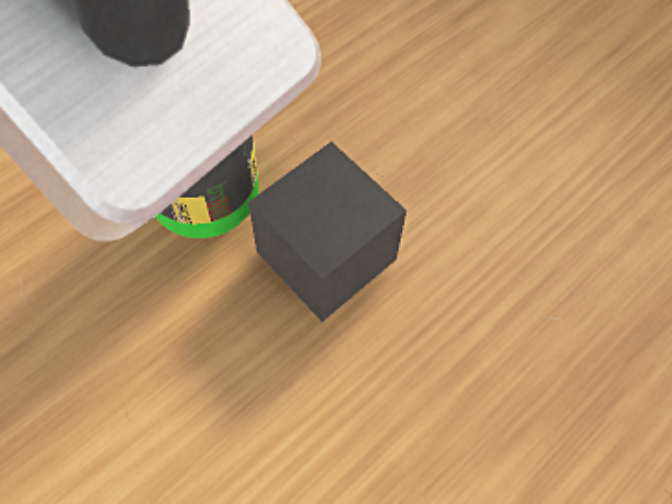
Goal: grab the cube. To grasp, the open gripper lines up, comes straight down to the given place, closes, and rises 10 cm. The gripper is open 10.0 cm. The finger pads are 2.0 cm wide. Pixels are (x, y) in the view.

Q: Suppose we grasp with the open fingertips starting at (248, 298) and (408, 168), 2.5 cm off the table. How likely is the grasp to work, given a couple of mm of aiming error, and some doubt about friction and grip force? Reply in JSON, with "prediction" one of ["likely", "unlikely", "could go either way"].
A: {"prediction": "likely"}
